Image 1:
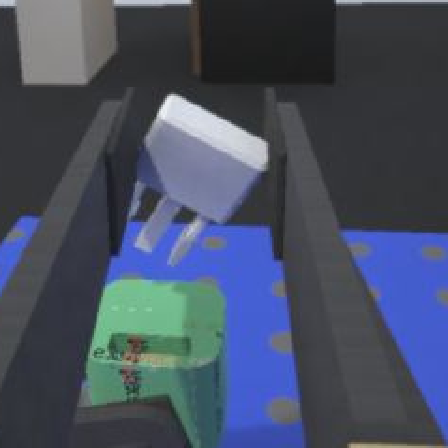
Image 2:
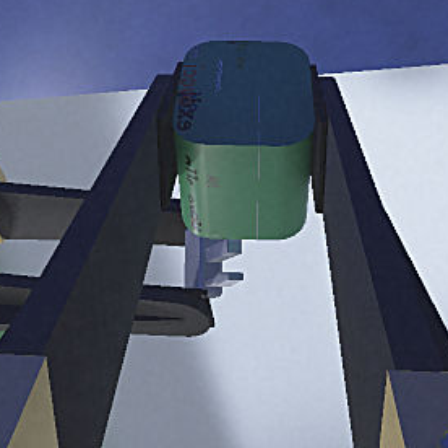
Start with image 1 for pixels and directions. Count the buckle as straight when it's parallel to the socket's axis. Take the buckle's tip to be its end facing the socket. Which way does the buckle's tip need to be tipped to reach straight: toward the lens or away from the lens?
Toward the lens, by 26.8°.
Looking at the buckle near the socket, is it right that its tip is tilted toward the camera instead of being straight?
No
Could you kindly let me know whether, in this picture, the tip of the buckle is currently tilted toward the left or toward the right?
The tip is tilted toward the left.
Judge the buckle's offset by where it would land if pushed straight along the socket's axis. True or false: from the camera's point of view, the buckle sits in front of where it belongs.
False
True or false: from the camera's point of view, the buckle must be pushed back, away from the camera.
False
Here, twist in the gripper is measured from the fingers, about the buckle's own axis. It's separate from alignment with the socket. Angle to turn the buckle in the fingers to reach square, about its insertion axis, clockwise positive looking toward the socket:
-17.0°
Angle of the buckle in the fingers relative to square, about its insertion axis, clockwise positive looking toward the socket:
+17.0°
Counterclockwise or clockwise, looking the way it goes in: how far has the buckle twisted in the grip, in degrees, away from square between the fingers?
clockwise, 17.0 degrees
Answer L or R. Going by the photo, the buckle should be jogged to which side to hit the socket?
L
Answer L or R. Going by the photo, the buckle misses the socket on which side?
R
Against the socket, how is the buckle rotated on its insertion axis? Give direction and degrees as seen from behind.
Clockwise 8.2°
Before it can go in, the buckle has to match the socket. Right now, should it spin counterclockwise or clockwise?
counterclockwise
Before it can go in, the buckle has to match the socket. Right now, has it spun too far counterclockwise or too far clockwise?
clockwise
